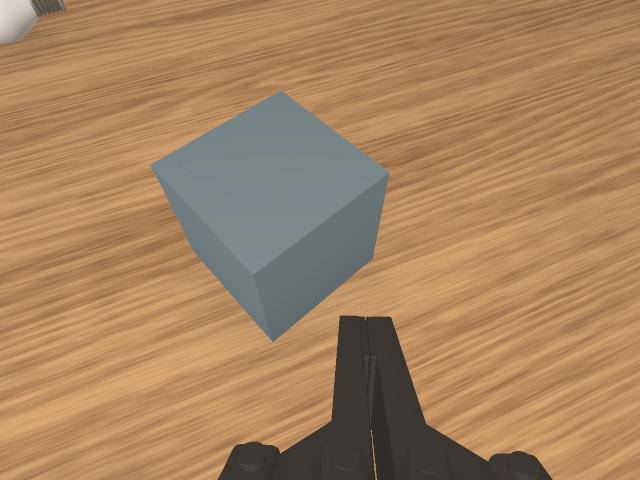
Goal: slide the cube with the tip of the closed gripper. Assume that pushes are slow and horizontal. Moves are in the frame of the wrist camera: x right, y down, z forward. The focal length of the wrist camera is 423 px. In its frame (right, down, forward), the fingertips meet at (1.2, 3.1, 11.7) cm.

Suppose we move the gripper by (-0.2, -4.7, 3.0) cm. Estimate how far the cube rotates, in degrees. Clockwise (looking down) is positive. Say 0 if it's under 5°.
-23
